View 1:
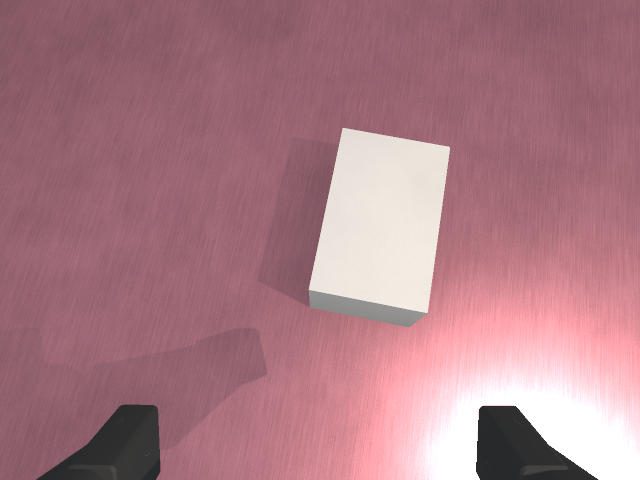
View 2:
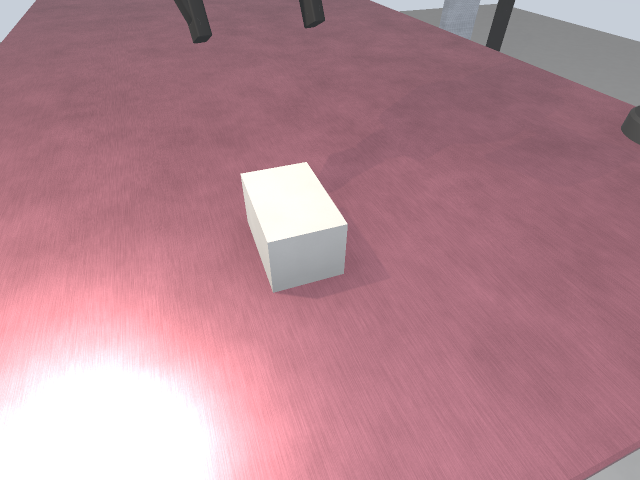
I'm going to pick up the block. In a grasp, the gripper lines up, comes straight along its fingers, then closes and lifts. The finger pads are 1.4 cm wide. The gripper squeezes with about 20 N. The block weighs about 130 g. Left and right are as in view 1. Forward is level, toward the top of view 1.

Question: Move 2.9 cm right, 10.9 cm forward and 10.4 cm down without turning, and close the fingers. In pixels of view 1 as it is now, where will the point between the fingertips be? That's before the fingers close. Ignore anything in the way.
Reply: (379, 181)

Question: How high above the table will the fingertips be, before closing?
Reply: 1.0 cm

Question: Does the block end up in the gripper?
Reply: Yes
